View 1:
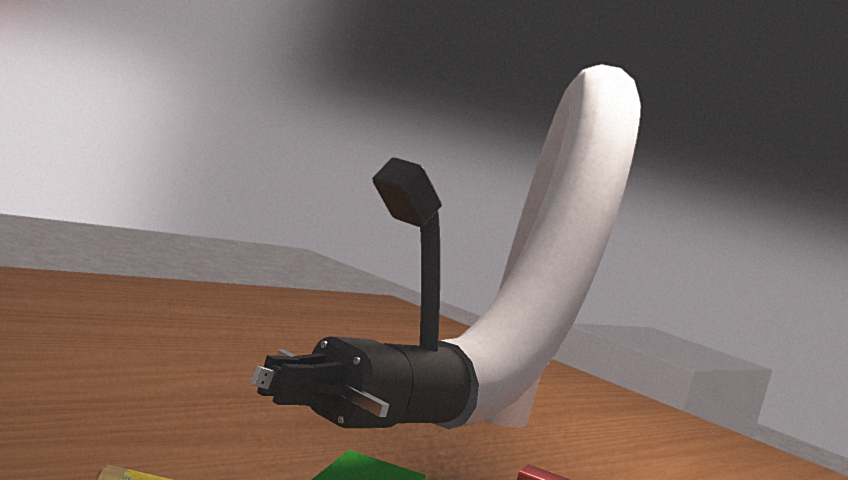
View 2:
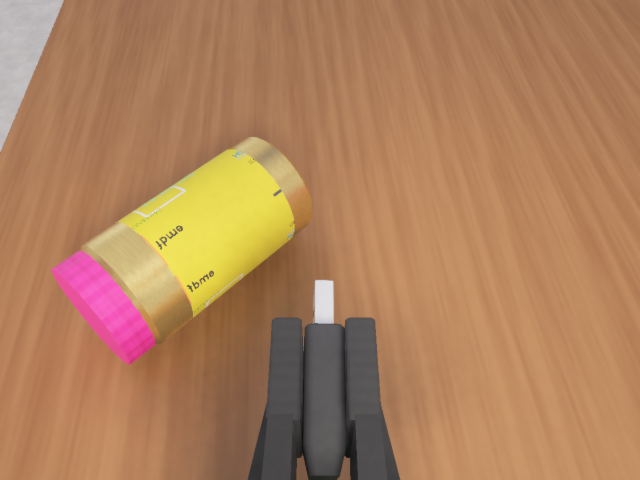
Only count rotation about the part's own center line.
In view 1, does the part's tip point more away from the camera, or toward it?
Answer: toward
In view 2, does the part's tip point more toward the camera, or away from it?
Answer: away
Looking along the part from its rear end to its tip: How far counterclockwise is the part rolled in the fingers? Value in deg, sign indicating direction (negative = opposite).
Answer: -2
